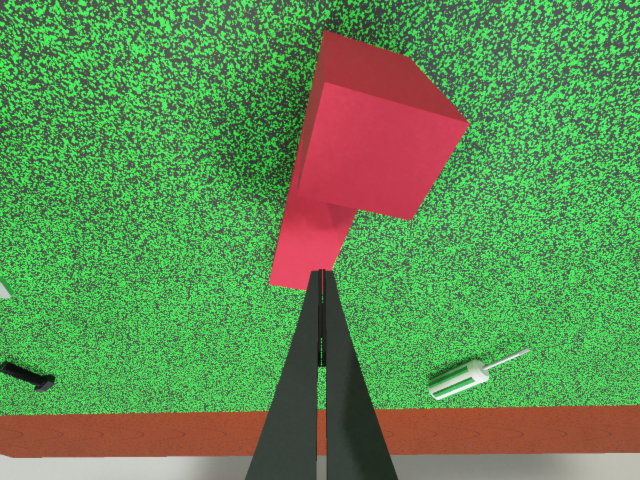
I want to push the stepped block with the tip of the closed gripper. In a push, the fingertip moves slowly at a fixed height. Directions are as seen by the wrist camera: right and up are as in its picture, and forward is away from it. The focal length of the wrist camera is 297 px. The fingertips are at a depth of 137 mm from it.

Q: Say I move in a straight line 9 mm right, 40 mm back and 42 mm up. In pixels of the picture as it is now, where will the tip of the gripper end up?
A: (350, 163)

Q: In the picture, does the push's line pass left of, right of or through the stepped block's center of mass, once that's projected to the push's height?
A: Through it

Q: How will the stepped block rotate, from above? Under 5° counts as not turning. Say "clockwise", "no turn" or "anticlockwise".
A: no turn
